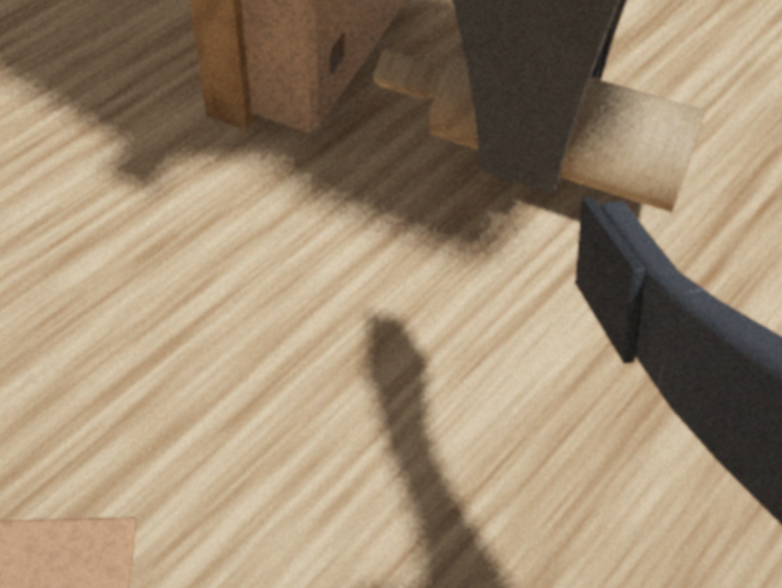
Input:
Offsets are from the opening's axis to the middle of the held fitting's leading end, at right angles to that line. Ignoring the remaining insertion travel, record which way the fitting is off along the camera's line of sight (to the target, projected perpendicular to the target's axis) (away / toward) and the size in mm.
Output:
Toward, 2.5 mm
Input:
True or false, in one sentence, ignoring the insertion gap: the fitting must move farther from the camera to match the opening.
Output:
True, it must move farther from the camera.
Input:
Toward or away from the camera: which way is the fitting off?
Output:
Toward the camera
